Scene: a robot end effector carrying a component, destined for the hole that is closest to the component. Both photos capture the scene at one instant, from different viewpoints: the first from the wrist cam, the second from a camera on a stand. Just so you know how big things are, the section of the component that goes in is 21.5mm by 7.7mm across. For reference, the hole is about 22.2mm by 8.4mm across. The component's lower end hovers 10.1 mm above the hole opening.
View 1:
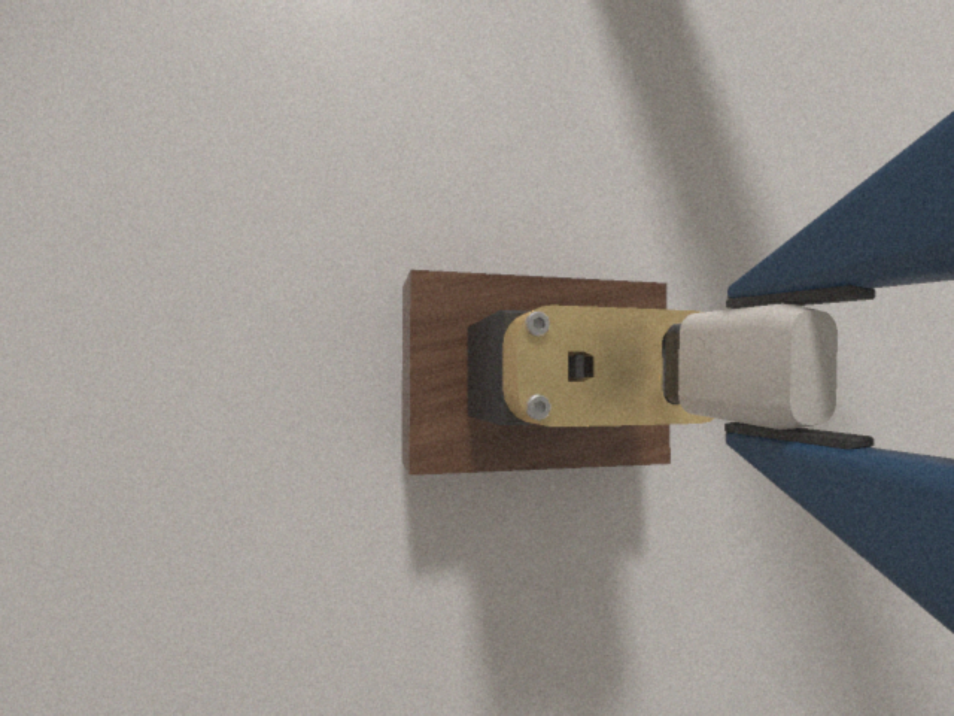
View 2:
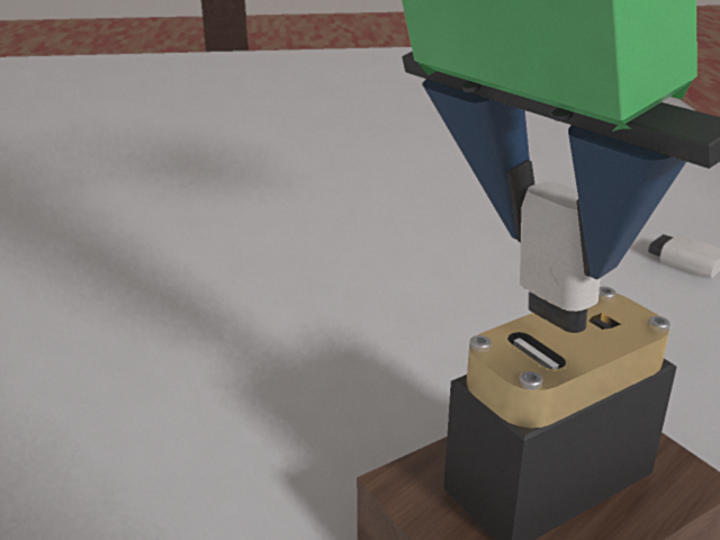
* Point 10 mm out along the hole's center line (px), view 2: [539, 323]
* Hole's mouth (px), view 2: [536, 350]
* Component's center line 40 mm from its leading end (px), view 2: [562, 196]
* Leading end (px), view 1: [677, 363]
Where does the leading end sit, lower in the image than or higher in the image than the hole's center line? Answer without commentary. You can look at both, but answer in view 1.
Higher
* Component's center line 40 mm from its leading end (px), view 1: [811, 367]
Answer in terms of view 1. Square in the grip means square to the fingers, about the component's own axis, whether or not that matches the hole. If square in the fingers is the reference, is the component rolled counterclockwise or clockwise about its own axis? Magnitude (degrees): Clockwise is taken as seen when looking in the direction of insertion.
0°
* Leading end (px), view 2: [556, 317]
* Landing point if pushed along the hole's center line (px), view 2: [552, 344]
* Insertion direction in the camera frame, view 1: [-0.23, 0.05, 0.97]
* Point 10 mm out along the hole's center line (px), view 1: [697, 365]
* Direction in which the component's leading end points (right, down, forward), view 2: [0.06, 0.89, 0.46]
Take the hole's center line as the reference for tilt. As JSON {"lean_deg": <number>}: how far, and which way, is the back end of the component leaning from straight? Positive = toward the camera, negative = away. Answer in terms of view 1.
{"lean_deg": -2}
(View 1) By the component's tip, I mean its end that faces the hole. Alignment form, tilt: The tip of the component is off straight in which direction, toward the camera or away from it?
The tip is off straight by 2° toward the camera.
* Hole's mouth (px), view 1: [674, 367]
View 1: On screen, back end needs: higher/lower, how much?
Higher, 4°
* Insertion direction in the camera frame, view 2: [0.00, 0.87, 0.49]
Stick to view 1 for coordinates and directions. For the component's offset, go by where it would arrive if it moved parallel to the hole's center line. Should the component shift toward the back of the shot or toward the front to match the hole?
Toward the back
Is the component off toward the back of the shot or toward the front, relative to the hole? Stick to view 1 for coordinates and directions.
Toward the front
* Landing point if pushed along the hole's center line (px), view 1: [655, 364]
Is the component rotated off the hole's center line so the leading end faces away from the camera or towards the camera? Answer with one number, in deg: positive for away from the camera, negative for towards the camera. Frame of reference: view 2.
-1
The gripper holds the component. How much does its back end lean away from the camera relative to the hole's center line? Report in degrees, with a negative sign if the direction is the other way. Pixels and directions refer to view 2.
1
